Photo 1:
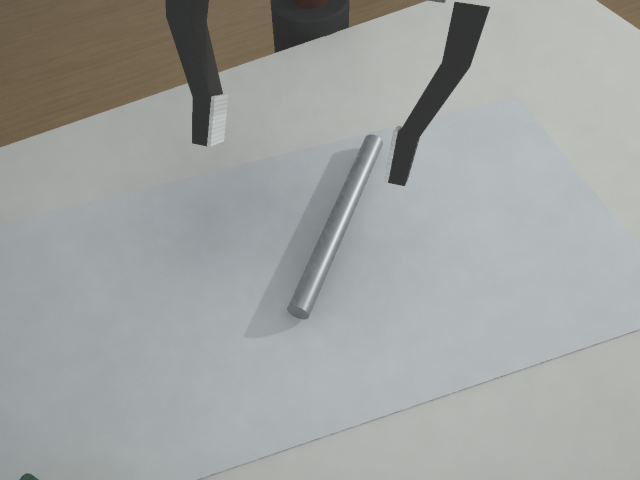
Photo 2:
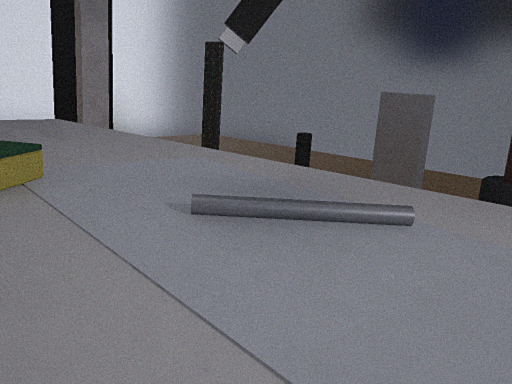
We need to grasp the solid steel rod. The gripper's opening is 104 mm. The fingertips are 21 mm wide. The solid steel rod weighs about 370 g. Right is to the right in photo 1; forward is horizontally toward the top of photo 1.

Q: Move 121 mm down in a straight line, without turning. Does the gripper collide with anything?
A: No.
